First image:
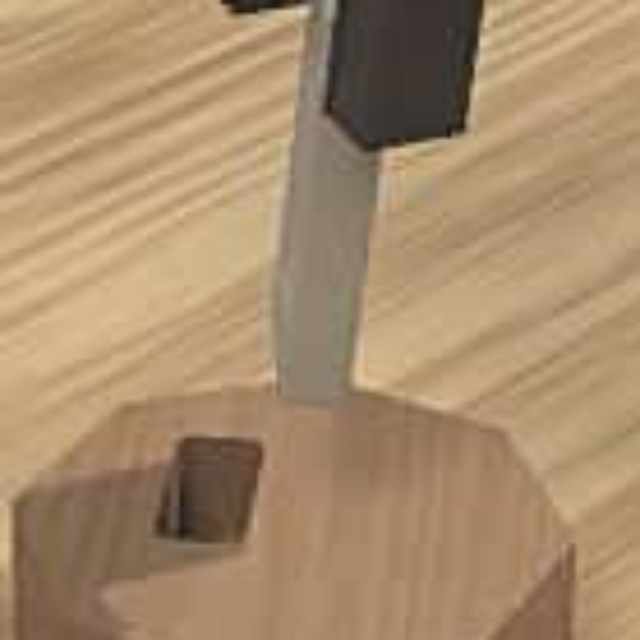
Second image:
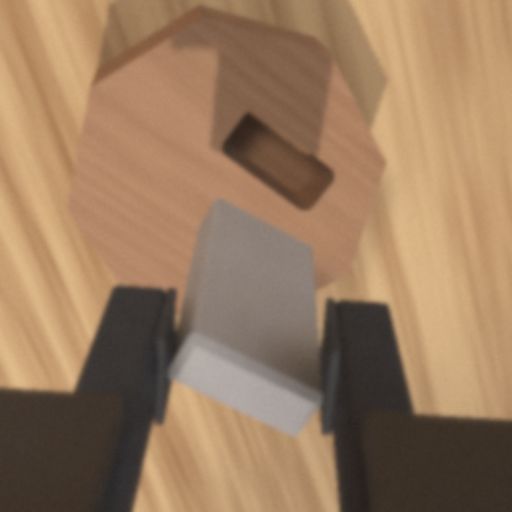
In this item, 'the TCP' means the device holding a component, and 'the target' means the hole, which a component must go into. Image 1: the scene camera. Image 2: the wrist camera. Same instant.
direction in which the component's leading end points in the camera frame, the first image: [-0.10, 0.88, 0.46]
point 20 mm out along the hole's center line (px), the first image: [211, 335]

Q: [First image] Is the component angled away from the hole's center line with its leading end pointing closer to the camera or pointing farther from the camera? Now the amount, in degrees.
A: farther, 5 degrees

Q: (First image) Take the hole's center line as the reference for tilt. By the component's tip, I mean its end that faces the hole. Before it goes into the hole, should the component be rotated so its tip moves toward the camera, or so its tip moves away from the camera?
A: It should be rotated so its tip moves toward the camera.
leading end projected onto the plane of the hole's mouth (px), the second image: [247, 206]

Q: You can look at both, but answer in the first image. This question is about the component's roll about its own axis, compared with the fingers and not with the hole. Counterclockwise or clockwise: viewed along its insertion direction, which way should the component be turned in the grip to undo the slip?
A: It should be turned counterclockwise in the grip.

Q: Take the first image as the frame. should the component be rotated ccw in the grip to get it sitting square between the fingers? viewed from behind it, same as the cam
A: yes
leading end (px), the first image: [308, 359]
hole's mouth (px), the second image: [279, 162]
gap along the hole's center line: 17.5 mm
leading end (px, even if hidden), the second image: [255, 237]
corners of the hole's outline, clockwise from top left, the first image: [178, 434], [267, 440], [244, 545], [151, 538]

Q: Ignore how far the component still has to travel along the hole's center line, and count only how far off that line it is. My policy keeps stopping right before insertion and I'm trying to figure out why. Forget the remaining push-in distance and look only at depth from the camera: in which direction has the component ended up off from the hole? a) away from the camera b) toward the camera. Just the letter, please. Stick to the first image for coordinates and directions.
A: b

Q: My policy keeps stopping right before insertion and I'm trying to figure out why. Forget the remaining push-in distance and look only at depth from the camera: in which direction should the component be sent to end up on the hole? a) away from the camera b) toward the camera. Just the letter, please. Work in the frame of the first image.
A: a
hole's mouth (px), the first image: [210, 488]
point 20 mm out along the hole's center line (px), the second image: [292, 194]

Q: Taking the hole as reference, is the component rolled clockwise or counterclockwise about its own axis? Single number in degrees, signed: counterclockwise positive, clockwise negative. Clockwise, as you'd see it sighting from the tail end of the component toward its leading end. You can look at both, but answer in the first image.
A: +9
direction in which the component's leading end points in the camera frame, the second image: [0.02, -0.49, 0.87]
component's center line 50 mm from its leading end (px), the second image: [246, 386]
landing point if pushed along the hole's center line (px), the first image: [305, 493]

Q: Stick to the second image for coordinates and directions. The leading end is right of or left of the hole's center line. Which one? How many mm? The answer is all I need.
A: left, 8.7 mm

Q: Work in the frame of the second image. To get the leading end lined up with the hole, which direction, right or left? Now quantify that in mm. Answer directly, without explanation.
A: right, 8.7 mm
